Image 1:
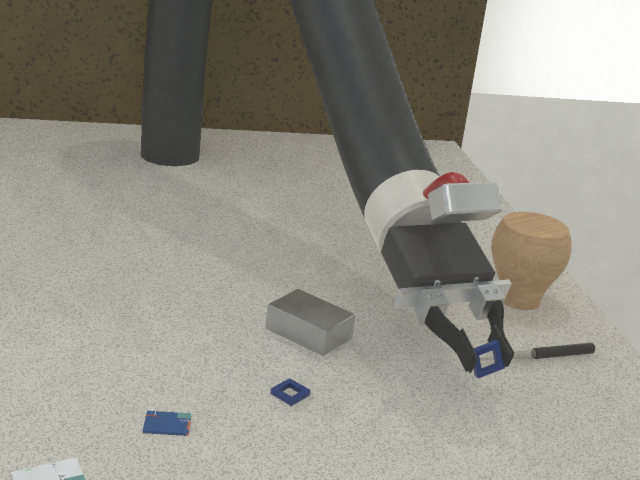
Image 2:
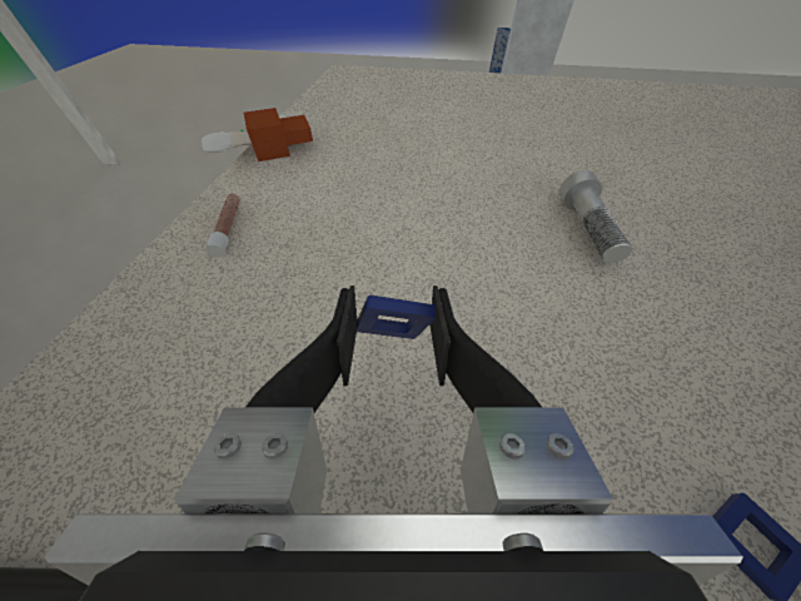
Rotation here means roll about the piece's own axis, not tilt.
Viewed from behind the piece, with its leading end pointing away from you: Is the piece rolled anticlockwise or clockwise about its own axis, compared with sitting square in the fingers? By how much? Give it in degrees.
15° clockwise
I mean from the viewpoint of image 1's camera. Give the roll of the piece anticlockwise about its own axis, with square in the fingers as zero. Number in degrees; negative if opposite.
15
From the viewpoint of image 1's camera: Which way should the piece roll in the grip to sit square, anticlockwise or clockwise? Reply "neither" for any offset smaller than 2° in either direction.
clockwise
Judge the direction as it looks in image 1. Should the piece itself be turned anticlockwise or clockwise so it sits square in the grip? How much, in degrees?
15° clockwise
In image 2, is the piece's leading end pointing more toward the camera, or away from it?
away
